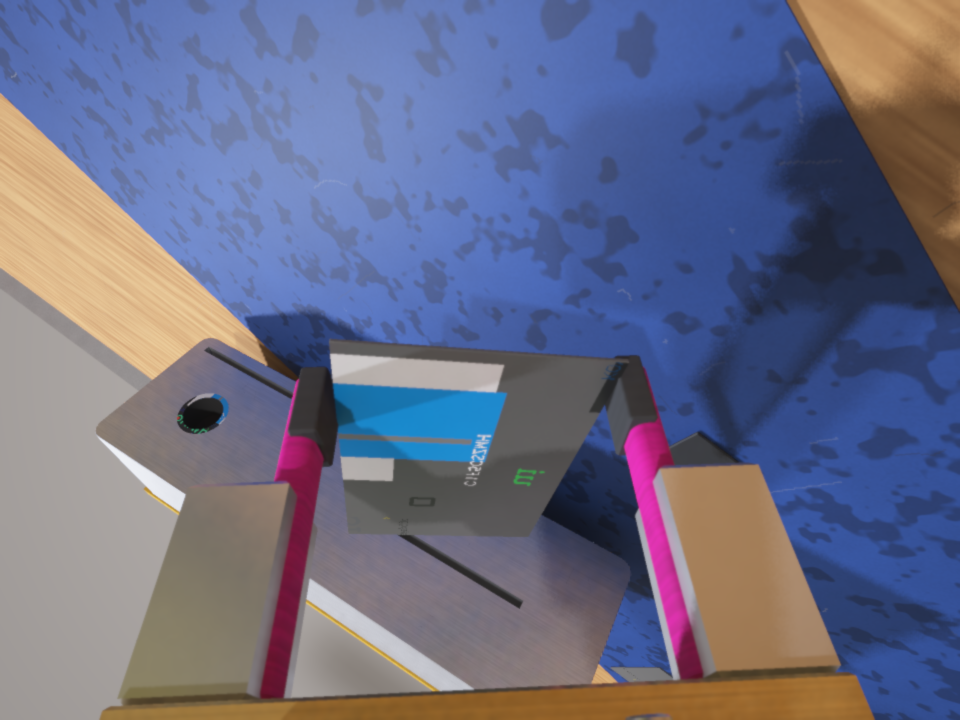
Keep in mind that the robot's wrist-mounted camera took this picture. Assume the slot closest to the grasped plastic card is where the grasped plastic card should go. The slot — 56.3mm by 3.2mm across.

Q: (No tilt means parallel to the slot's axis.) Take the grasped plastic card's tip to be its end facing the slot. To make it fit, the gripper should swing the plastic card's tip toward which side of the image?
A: Right

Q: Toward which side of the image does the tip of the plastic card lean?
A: Left

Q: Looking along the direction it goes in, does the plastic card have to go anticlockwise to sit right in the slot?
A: No

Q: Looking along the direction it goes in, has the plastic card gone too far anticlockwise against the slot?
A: Yes

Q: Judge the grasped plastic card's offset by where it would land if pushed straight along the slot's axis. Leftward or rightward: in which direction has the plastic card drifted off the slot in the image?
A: Leftward

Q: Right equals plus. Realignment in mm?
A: 4.9 mm

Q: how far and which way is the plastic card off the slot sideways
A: 4.9 mm left

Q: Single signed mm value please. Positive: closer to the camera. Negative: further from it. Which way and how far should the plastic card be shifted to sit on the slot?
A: -6.6

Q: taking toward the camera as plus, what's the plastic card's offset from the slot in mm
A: +6.6 mm

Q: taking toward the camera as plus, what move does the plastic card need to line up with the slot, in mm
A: -6.6 mm
